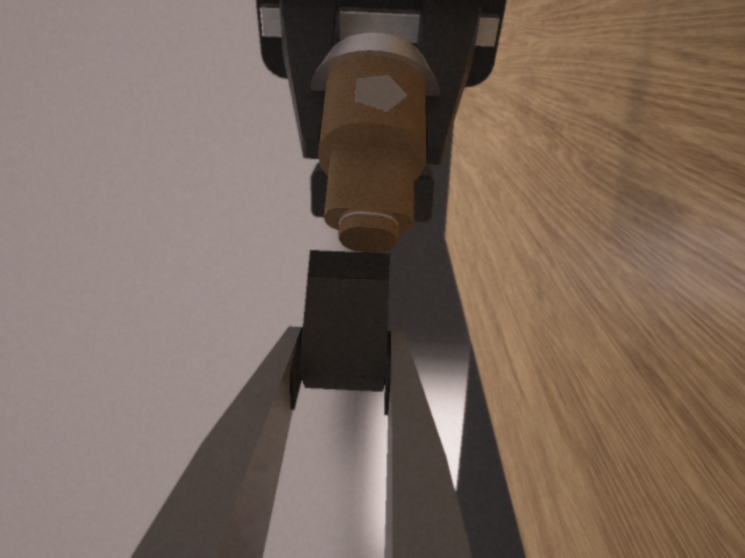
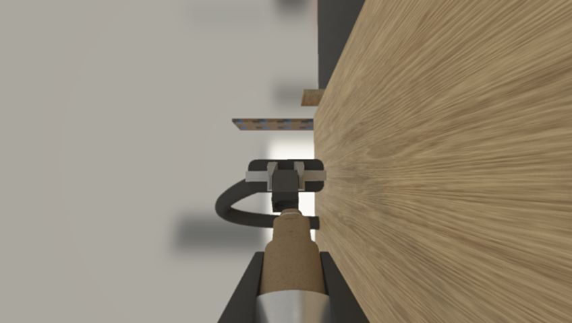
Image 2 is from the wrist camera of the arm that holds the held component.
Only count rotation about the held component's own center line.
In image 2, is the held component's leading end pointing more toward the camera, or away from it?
Away

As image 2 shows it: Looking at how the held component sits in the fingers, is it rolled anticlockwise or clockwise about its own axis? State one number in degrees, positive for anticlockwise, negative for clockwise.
+4

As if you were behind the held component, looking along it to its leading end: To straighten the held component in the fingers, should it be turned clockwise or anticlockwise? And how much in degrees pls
Clockwise, 4°

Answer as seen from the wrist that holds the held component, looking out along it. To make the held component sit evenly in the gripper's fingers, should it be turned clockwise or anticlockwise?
Clockwise
